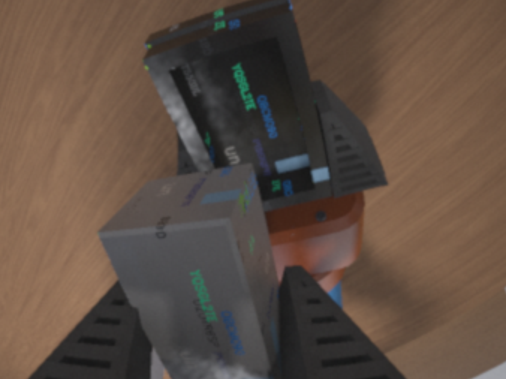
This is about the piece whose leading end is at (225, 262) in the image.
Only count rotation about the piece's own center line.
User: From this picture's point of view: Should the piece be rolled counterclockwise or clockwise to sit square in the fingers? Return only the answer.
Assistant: Clockwise
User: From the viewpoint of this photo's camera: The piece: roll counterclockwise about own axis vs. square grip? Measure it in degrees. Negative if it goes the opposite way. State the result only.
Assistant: 14.9
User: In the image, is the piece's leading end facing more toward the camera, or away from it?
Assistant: Away
